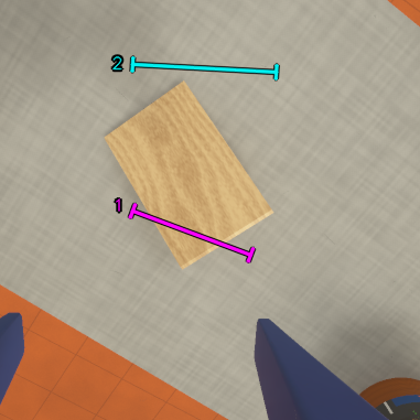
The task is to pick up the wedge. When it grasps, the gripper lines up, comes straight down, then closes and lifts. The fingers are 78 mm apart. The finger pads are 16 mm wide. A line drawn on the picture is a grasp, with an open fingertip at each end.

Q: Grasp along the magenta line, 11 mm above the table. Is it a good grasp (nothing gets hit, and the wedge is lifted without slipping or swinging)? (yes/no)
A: no
